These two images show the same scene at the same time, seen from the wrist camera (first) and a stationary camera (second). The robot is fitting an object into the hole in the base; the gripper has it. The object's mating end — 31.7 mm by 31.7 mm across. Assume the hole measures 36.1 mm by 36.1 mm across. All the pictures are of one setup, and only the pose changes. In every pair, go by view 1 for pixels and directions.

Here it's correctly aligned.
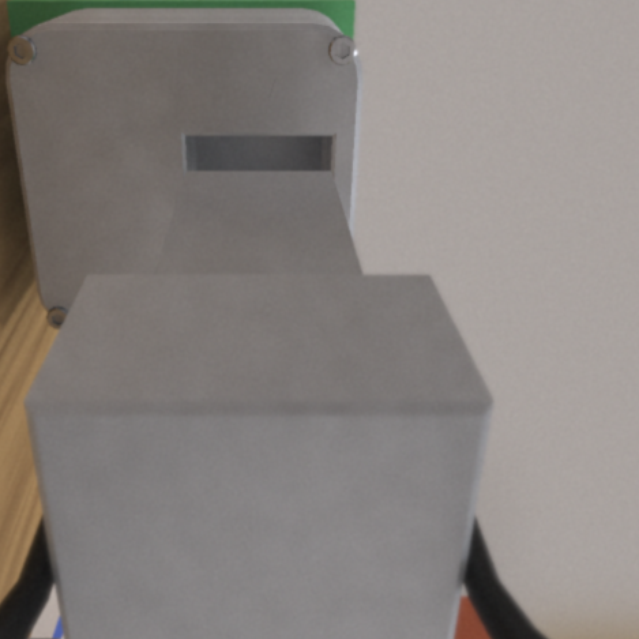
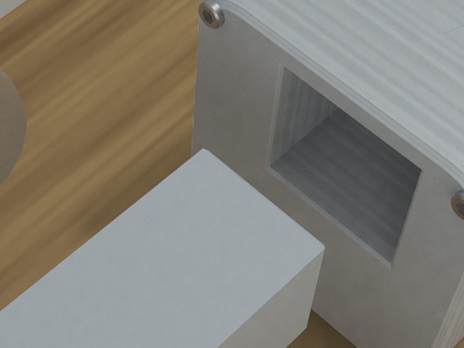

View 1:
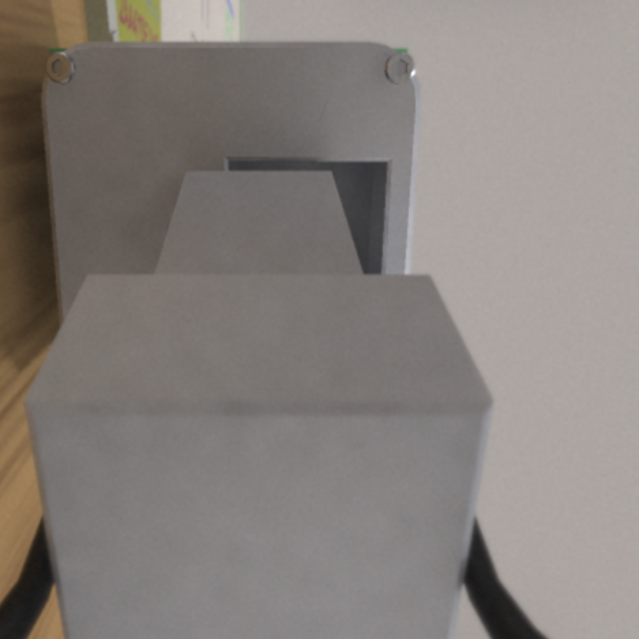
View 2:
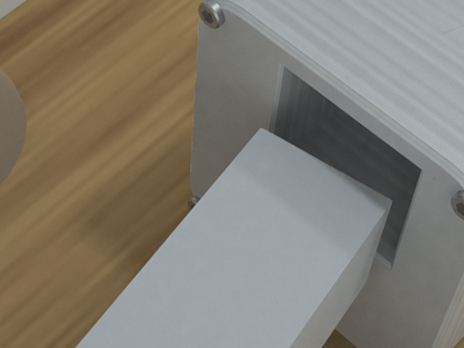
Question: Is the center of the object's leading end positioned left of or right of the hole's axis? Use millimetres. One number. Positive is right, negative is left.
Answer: -10.9
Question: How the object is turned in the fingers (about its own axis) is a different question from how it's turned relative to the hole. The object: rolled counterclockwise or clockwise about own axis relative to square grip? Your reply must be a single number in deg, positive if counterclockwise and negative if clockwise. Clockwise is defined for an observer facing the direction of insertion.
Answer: 0
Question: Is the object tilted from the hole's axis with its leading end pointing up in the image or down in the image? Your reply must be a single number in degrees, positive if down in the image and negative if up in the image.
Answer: -11
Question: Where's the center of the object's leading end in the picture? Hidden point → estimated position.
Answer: (258, 240)
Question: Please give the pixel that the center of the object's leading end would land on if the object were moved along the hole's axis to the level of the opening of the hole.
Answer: (259, 237)
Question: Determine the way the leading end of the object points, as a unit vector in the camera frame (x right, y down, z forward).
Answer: [0.00, -0.51, 0.86]
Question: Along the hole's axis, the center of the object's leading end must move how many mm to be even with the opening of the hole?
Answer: 3.5 mm

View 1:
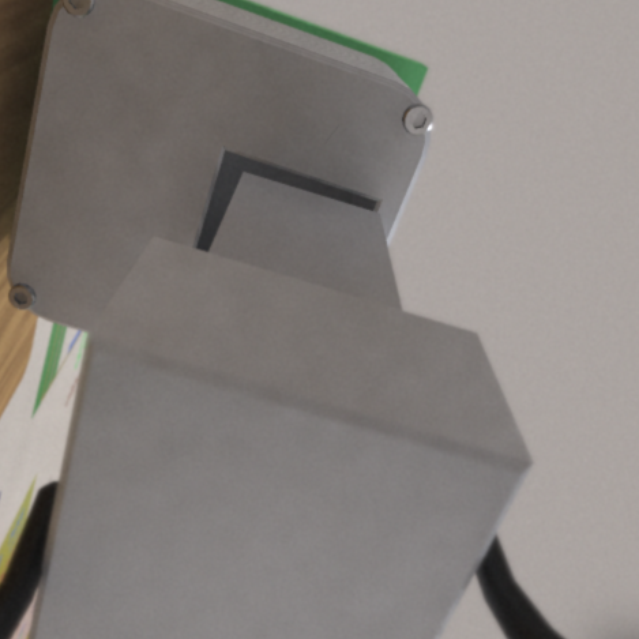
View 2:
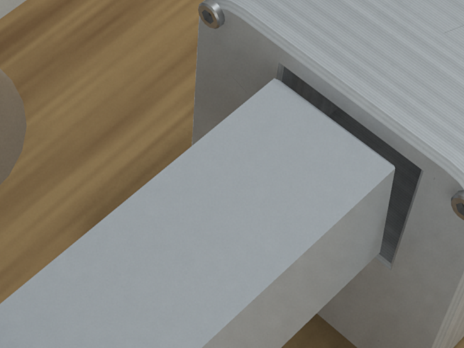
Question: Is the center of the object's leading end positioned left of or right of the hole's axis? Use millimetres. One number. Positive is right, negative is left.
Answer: 3.5
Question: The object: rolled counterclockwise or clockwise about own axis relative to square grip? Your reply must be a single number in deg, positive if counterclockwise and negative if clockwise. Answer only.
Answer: -16
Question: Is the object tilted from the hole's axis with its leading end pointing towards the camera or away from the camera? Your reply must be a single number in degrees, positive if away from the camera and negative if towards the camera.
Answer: 2
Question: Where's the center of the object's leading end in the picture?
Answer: (291, 258)
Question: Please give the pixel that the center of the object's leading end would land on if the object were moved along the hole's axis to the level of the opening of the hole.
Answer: (291, 254)
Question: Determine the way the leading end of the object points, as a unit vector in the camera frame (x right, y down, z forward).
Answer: [0.07, -0.47, 0.88]
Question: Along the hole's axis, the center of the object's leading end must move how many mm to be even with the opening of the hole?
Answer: 2.2 mm
